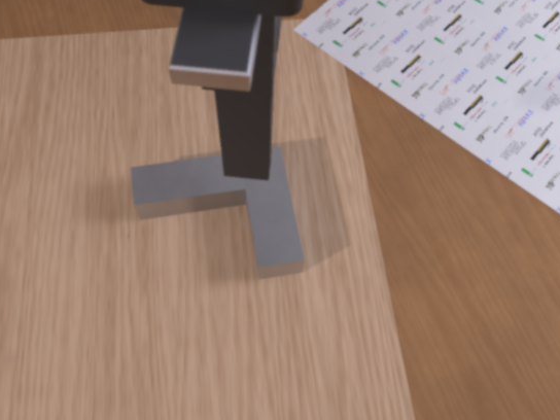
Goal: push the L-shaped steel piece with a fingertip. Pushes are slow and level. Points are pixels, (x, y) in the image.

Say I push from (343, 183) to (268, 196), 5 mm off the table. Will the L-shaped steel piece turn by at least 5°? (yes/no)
no
